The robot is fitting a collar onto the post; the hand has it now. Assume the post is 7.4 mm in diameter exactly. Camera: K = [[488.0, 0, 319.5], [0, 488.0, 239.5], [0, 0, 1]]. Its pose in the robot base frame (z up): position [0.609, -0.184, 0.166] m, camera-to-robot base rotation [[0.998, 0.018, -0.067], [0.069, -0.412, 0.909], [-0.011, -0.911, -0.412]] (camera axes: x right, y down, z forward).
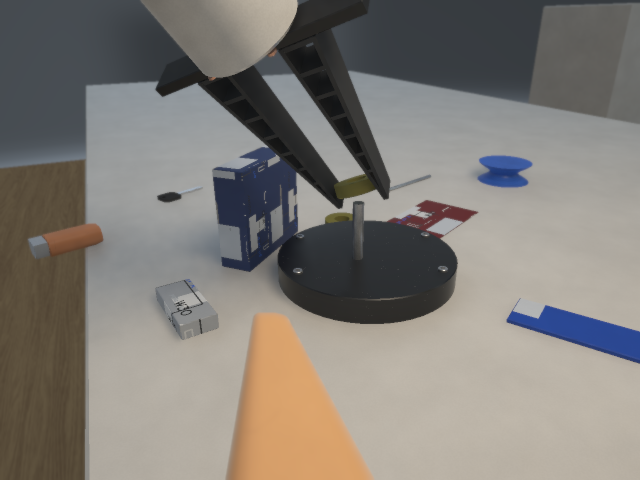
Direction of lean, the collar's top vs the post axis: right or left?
Left
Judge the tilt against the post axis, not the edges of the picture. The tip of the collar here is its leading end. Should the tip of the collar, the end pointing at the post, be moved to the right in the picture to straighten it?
No
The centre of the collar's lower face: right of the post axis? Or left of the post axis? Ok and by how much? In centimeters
0.0 cm
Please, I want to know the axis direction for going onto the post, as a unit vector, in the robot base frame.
[0.00, 0.00, -1.00]
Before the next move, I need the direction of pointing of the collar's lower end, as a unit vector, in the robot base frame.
[0.29, -0.15, -0.95]
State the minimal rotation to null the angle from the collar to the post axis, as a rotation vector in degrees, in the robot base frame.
[9, 17, 0]
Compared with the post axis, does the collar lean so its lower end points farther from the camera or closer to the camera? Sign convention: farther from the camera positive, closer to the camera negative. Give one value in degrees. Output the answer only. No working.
-9
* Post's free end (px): (358, 202)
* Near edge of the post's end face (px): (358, 204)
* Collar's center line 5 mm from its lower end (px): (357, 184)
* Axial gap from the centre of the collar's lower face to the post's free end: 0.7 cm
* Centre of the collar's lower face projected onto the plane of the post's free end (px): (359, 202)
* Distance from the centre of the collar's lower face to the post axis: 0.1 cm
